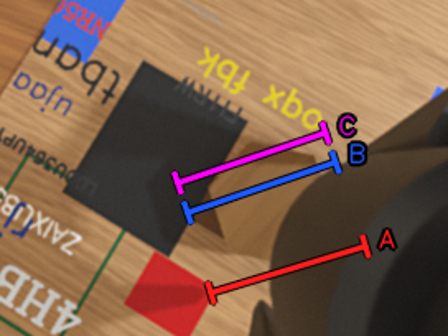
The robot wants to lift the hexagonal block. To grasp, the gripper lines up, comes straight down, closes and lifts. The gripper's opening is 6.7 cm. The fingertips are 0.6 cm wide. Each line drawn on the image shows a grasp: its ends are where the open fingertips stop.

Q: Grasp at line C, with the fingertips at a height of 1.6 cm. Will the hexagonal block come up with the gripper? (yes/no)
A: no
